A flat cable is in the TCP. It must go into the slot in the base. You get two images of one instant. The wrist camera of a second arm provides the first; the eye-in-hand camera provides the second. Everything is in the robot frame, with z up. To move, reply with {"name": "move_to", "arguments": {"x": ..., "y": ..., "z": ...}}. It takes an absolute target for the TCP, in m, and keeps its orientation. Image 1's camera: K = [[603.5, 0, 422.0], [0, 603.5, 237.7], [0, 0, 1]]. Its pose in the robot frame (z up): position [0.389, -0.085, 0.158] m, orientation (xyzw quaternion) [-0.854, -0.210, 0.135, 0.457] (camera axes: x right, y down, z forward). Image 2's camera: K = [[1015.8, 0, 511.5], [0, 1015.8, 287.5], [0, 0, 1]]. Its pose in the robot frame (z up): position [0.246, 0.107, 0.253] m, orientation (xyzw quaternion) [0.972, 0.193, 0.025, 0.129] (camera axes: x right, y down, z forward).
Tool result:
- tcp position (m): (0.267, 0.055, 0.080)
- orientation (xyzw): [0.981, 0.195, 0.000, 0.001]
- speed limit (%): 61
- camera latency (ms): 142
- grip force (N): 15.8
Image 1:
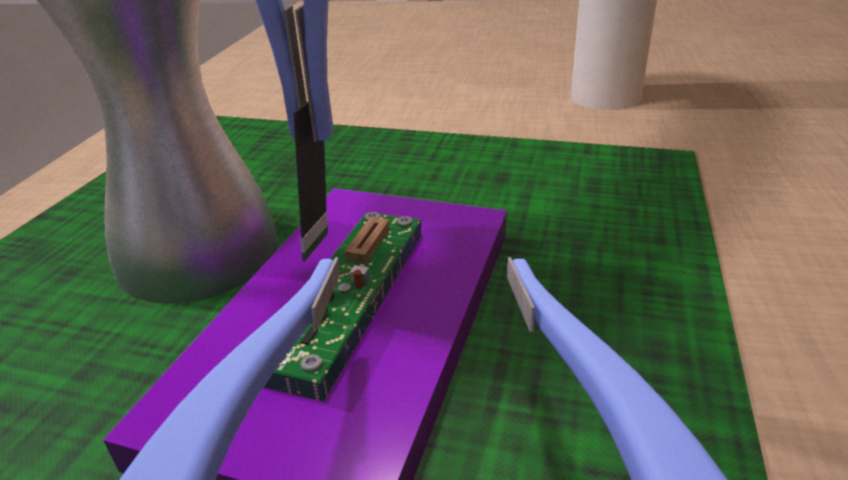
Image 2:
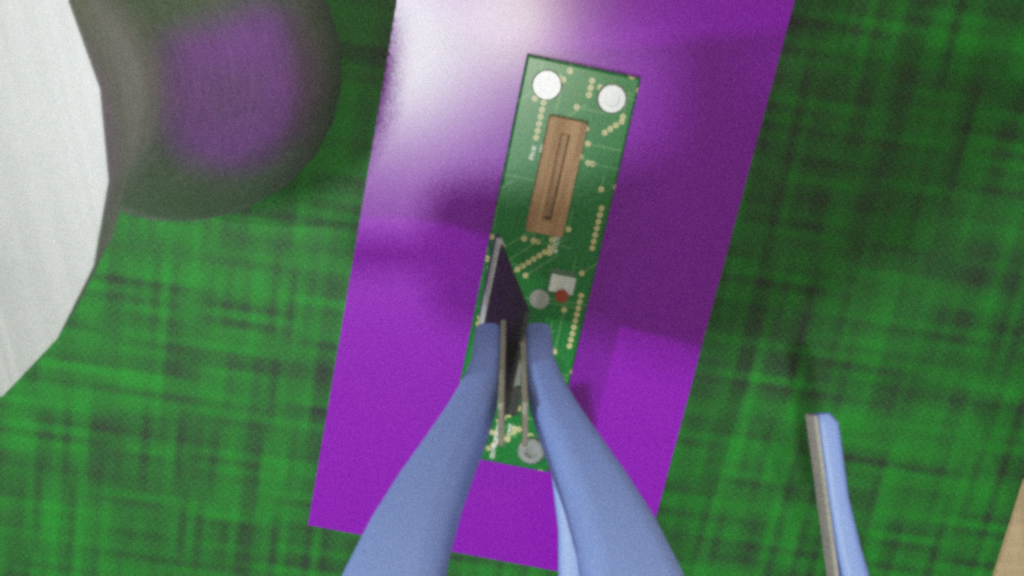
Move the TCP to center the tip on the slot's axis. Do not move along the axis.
{"name": "move_to", "arguments": {"x": 0.273, "y": 0.079, "z": 0.080}}
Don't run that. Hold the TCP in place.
{"name": "move_to", "arguments": {"x": 0.267, "y": 0.055, "z": 0.080}}
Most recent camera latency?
142 ms
